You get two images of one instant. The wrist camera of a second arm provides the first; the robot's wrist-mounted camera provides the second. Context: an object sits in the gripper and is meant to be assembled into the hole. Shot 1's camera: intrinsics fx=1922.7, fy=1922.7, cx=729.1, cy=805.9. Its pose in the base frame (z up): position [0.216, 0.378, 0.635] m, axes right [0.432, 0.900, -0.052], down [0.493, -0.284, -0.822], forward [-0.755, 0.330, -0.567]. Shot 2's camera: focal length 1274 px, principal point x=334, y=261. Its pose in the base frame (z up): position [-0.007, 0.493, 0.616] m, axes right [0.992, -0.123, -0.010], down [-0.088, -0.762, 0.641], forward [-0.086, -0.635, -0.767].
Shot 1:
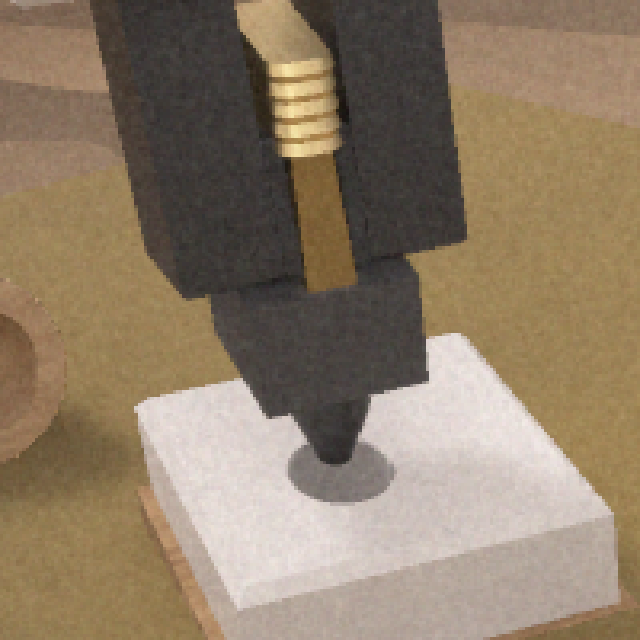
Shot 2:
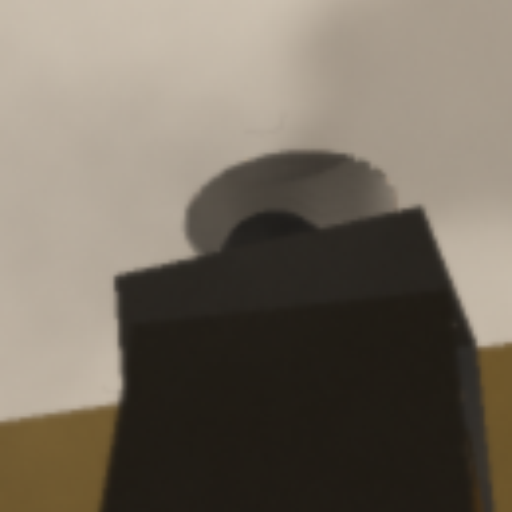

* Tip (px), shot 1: x=333, y=452
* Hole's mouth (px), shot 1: x=340, y=469
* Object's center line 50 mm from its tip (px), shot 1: x=284, y=81
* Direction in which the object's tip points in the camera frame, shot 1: [-0.03, 0.72, 0.70]
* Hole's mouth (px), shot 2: x=291, y=217
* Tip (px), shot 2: x=267, y=233
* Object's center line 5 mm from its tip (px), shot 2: x=276, y=270
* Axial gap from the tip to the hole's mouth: 2 mm
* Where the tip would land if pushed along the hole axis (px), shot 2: x=266, y=222
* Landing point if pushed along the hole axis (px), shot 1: x=334, y=462
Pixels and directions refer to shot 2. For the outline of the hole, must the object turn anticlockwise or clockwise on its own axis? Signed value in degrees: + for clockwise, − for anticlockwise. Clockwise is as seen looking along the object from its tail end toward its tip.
1
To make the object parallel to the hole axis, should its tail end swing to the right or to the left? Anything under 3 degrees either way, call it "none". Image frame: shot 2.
Left
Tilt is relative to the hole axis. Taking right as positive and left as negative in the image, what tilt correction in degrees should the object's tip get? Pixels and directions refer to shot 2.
5°
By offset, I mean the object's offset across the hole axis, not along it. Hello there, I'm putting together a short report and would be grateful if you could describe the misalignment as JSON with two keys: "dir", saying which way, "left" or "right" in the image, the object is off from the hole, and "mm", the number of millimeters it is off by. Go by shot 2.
{"dir": "left", "mm": 2}
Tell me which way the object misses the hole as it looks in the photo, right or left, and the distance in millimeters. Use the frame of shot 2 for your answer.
Left, 2 millimeters
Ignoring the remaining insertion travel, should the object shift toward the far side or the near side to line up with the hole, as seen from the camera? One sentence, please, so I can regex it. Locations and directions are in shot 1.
It should shift toward the near side.
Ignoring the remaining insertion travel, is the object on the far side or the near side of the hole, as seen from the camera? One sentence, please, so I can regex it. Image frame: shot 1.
It is on the far side.
